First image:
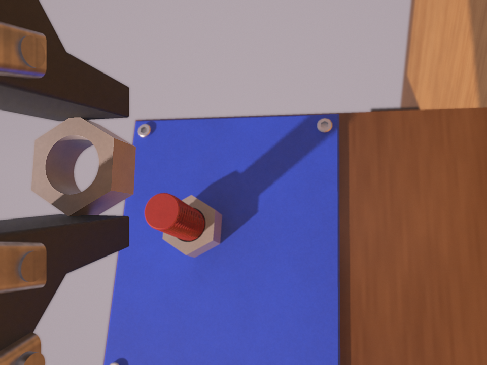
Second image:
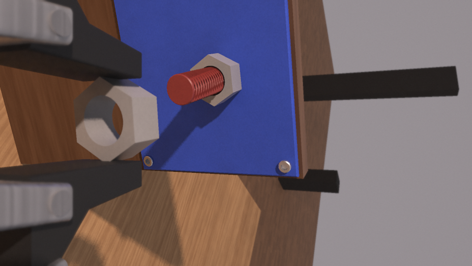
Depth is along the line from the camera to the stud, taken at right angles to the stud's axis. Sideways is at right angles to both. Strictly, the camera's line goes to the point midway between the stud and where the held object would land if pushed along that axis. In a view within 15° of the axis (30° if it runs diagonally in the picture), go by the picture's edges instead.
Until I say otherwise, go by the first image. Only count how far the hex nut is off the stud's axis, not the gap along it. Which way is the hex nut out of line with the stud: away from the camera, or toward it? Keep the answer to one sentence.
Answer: It is out of line away from the camera.
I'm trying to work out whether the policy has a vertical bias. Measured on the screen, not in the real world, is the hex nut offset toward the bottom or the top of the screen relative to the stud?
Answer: Top
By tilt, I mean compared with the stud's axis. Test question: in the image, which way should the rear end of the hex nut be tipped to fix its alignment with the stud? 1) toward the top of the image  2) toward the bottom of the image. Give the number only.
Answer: 1
